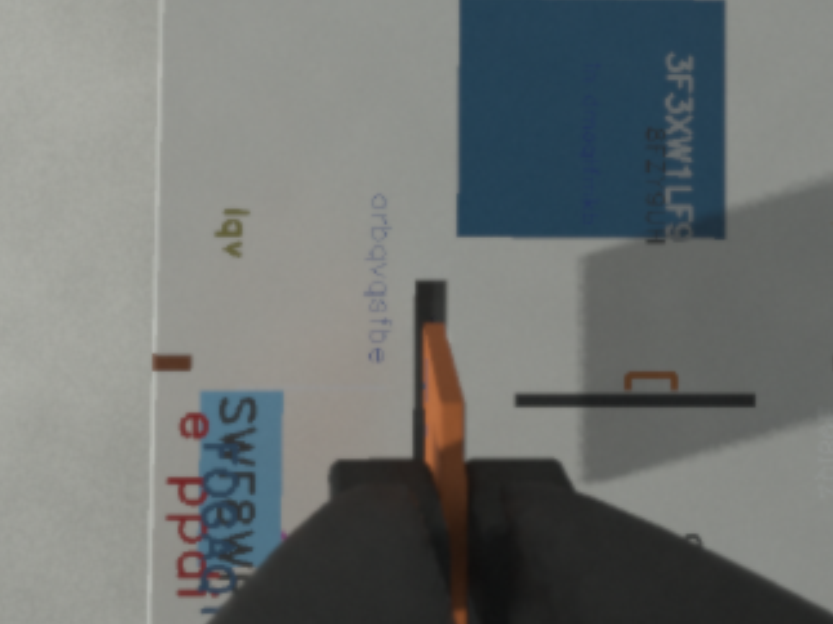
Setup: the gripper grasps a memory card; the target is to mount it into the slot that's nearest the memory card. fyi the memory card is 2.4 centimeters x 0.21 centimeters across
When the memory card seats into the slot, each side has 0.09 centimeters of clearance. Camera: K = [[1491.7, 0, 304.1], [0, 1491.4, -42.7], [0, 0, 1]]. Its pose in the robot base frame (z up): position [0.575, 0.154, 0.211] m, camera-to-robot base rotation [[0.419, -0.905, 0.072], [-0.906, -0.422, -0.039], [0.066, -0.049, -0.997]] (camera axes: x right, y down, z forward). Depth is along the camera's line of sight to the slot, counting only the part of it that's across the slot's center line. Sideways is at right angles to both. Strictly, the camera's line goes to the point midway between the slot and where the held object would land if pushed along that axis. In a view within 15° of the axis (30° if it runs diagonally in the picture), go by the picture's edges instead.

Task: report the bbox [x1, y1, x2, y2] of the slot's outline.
[412, 279, 450, 518]
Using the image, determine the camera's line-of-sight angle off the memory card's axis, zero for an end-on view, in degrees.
16°
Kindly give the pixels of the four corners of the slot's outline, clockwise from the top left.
[414, 279], [450, 279], [448, 518], [412, 518]
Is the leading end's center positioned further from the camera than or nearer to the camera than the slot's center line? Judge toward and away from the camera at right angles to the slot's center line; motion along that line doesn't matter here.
Further
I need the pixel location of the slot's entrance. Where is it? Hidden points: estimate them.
[431, 398]
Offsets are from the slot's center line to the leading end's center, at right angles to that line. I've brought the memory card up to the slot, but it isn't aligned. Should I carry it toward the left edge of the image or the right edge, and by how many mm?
The right edge, 1.9 mm
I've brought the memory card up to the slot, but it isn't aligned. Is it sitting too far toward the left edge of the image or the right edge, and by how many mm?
The left edge, 1.9 mm
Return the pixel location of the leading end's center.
[435, 440]
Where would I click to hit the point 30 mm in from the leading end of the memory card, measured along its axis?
[452, 542]
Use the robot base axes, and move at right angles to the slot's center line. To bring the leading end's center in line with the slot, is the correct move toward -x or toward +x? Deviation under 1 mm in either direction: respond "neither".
+x
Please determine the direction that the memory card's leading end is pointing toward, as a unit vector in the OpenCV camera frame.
[0.04, 0.04, 1.00]
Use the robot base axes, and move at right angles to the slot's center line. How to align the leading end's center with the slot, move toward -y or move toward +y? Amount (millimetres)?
0.0 mm
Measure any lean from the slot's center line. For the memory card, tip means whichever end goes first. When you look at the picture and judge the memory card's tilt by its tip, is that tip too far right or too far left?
The tip is too far right.
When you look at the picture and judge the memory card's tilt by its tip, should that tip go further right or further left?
The tip should go further left.
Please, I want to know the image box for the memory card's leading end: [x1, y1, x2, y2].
[423, 323, 447, 558]
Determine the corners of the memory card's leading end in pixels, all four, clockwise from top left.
[423, 323], [444, 323], [447, 558], [426, 558]
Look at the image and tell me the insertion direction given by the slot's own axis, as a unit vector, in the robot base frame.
[0.00, 0.00, -1.00]
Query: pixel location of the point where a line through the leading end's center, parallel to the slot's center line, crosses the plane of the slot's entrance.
[422, 418]
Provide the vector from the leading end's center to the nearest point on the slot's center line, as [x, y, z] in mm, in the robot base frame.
[2.3, 0.0, 0.0]
